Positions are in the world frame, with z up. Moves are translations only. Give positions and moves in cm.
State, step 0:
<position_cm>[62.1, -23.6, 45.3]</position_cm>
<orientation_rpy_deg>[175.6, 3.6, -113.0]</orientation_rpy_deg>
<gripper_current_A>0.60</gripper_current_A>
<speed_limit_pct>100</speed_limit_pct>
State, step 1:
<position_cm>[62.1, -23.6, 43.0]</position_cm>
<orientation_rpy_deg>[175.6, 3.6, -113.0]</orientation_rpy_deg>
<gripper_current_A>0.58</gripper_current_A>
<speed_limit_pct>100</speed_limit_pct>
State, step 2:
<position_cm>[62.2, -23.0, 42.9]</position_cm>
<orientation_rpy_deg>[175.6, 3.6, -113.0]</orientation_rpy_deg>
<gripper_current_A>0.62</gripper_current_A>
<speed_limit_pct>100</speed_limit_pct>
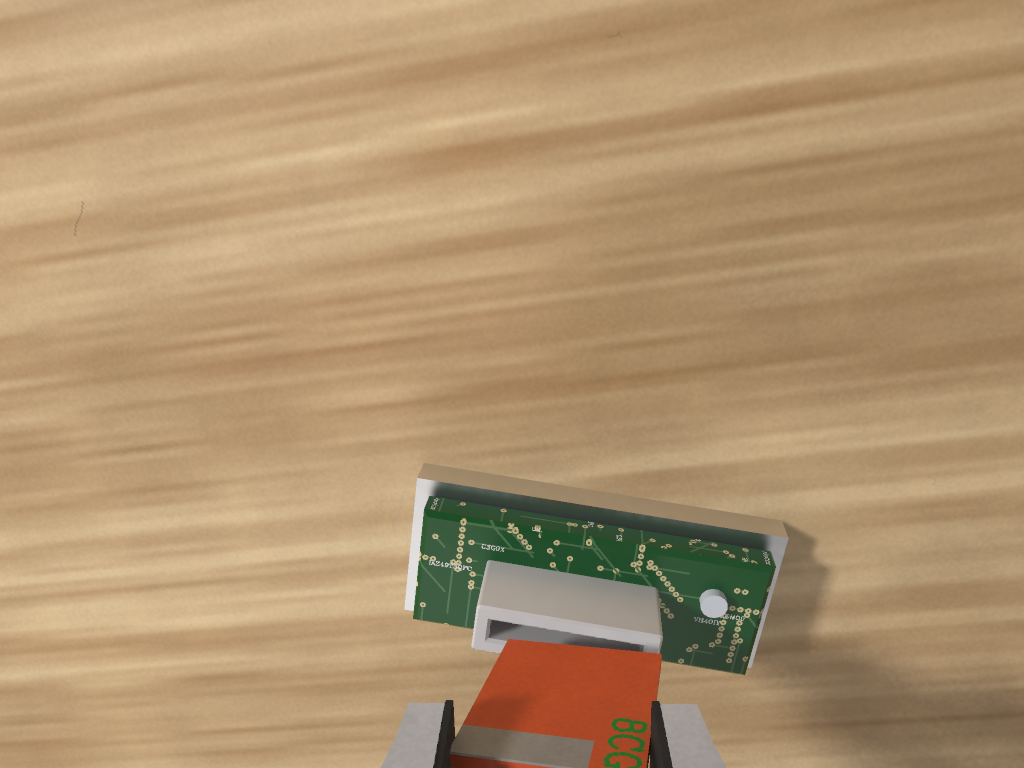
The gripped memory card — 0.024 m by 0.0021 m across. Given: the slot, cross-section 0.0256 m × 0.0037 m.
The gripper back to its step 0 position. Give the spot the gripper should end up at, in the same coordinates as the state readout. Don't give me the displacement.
[62.1, -23.6, 45.3]
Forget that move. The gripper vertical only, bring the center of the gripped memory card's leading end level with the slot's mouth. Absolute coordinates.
[62.2, -23.0, 42.2]
